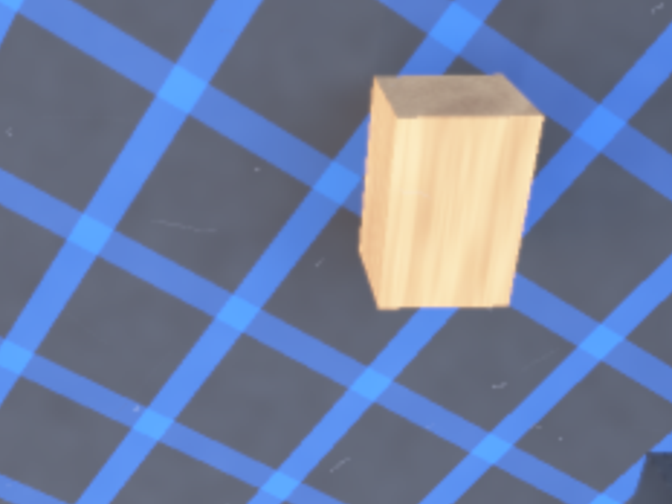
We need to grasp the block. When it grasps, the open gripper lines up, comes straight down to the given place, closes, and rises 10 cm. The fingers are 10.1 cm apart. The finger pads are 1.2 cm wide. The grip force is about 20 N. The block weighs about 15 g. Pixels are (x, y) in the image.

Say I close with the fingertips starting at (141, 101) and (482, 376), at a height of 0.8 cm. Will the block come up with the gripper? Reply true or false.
false
